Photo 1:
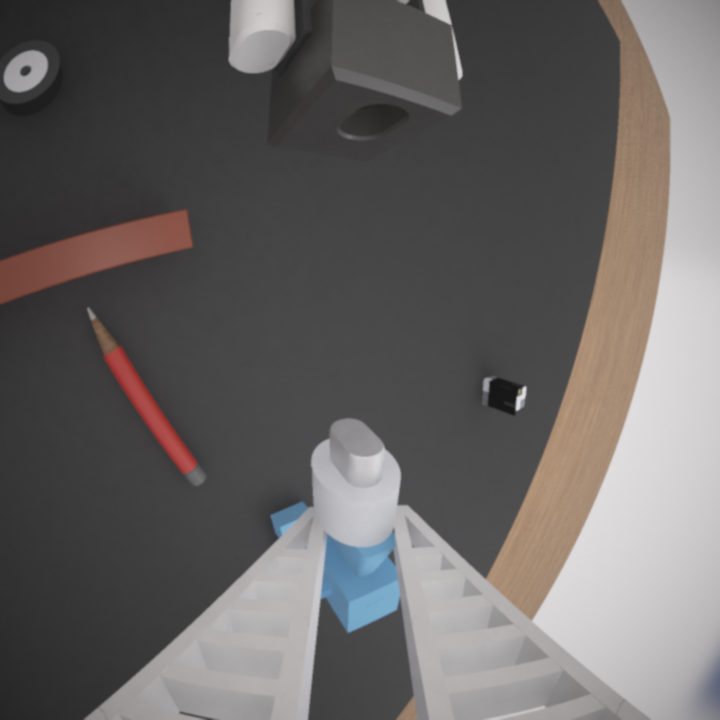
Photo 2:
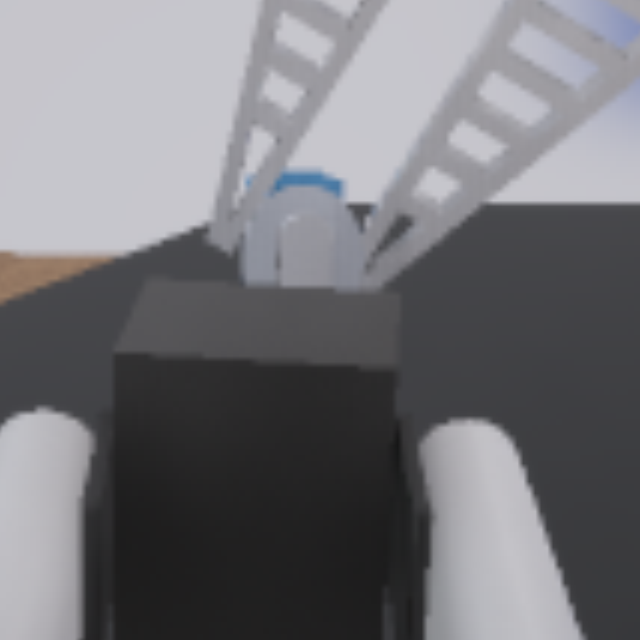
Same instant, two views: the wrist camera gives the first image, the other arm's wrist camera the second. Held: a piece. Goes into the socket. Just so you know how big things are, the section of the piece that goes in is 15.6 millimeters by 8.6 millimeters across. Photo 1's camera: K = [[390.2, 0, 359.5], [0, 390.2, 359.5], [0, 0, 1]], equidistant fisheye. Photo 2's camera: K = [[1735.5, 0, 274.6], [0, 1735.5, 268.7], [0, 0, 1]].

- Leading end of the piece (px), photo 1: (356, 436)
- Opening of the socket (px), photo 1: (371, 123)
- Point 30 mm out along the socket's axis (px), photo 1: (374, 261)
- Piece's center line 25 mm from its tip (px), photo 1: (353, 513)
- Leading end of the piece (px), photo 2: (306, 262)
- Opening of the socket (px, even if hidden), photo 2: (257, 393)
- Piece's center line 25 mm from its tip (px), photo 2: (298, 257)
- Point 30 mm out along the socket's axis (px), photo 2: (277, 308)
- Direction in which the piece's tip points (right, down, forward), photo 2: [0.04, 0.03, -1.00]
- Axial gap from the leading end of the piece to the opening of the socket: 67 mm
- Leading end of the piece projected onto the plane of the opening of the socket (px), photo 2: (269, 437)
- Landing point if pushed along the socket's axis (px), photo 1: (352, 131)

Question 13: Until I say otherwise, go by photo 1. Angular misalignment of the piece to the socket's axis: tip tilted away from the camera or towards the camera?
Towards

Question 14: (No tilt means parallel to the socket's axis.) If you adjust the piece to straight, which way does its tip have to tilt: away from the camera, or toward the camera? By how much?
Away from the camera, 17 degrees

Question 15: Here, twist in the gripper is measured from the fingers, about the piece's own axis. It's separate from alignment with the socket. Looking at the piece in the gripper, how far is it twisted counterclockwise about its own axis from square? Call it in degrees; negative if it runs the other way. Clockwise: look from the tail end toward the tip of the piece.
-29

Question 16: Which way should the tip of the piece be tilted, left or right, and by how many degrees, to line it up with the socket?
Left, 3 degrees

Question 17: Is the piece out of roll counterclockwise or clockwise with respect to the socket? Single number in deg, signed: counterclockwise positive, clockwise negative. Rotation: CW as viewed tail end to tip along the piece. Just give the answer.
0

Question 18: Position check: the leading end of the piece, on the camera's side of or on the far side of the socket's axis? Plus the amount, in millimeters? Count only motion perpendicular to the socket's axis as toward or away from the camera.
4 mm to the far side

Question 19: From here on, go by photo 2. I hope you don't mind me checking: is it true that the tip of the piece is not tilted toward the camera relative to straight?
No

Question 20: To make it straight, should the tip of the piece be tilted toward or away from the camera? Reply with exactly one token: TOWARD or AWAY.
AWAY

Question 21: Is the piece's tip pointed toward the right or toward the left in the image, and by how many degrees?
Toward the right, 3°

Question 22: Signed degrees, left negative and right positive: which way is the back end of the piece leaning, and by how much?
-3°
